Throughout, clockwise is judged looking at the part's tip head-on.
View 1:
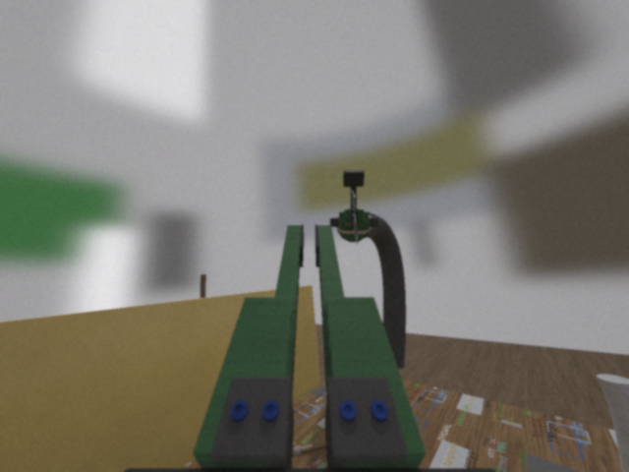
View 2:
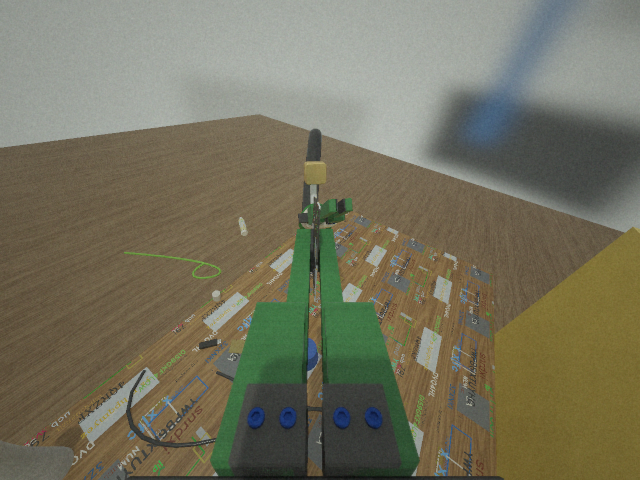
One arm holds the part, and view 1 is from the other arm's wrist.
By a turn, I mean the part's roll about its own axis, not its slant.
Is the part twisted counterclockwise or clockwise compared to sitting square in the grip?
counterclockwise
